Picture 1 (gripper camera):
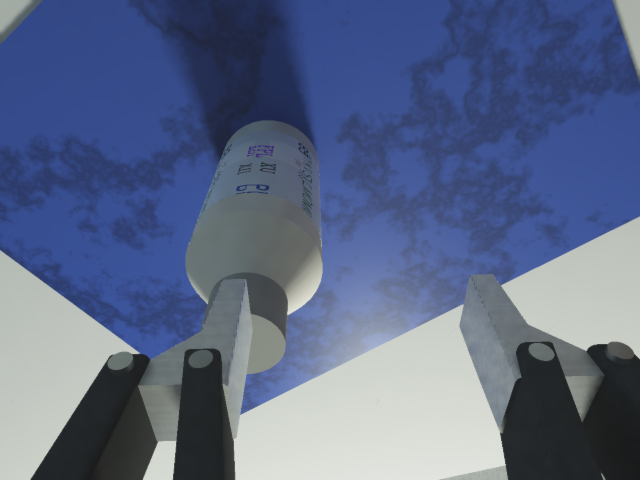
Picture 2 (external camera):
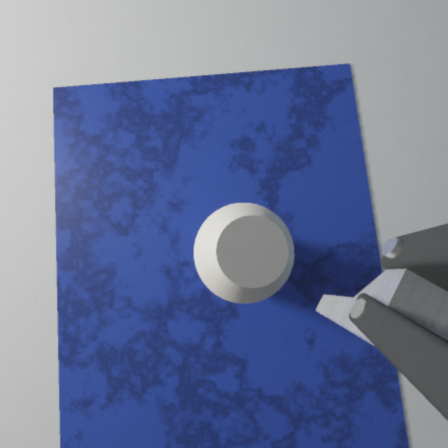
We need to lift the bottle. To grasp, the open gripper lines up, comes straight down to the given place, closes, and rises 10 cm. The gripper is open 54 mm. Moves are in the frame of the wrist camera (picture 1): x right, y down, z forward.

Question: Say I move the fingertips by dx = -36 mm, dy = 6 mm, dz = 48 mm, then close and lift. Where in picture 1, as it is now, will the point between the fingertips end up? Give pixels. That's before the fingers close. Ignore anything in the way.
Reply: (244, 303)

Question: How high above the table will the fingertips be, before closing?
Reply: 116 mm

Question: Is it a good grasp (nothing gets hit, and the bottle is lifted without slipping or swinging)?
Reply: Yes.
